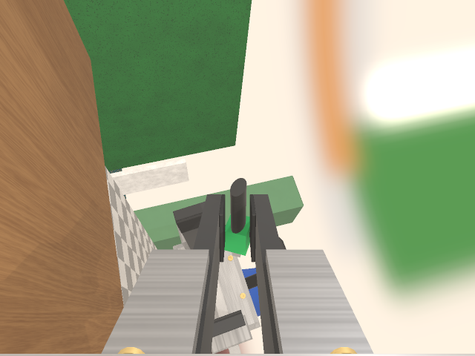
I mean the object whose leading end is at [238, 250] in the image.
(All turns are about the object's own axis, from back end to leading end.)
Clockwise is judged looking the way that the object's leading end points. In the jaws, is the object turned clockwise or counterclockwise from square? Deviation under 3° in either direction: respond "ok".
Clockwise

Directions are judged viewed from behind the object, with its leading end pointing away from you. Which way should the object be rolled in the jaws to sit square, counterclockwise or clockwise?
Counterclockwise
